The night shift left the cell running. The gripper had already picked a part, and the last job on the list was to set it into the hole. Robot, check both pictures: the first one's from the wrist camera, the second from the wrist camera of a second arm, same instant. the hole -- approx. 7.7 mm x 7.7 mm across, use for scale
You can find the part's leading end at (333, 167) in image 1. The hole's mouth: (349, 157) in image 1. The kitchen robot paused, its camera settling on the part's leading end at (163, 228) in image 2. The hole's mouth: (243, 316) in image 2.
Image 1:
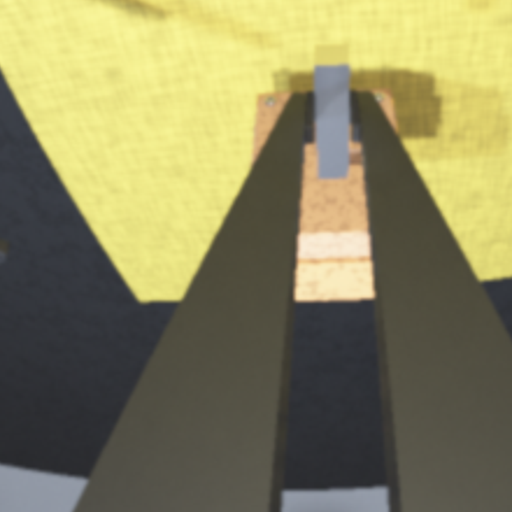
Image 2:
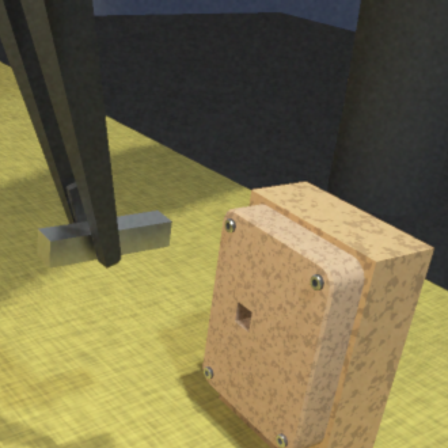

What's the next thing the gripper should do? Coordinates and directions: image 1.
Move the part 4.8 mm right and 40.8 mm away from the camera. Then push it straight in.
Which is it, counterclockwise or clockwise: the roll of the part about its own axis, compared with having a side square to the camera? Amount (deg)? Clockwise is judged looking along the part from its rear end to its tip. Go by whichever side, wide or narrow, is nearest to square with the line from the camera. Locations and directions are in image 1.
Can't tell exactly from this view: somewhere between 29° clockwise and 6° counterclockwise. I'd look again from closer, or from another side.
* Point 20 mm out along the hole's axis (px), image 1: (350, 114)
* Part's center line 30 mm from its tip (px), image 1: (331, 71)
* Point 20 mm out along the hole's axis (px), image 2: (193, 329)
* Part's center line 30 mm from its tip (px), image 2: (60, 245)
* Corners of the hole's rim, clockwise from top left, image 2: (238, 301), (252, 312), (248, 332), (234, 321)
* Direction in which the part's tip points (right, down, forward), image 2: [0.85, -0.21, 0.49]
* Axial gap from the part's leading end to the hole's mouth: 39.4 mm
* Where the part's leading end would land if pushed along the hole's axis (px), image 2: (277, 209)
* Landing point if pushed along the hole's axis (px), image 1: (334, 256)
